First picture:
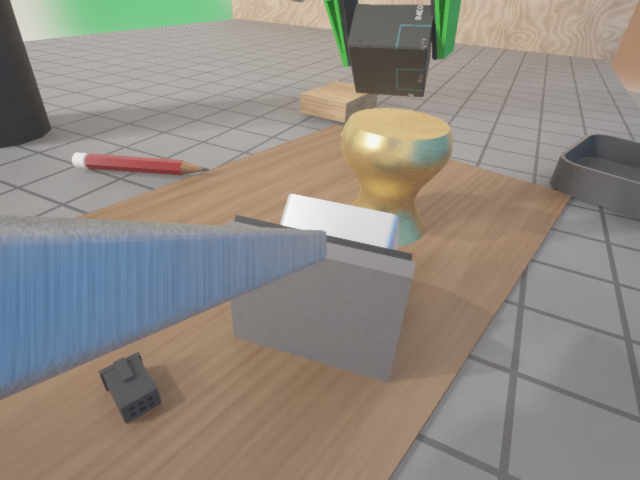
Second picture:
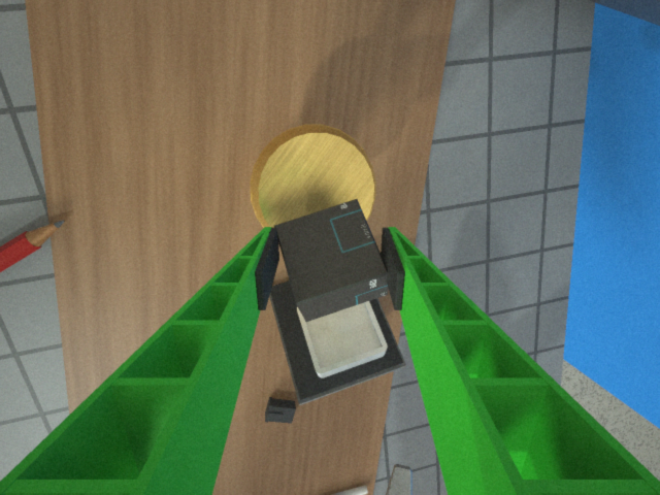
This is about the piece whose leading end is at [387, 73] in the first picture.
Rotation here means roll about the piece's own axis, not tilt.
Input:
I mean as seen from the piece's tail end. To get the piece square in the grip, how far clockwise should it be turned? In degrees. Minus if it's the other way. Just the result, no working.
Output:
18
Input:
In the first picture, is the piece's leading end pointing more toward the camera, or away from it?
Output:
Toward
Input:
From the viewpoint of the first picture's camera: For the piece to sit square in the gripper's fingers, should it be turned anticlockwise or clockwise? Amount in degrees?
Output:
18° anticlockwise
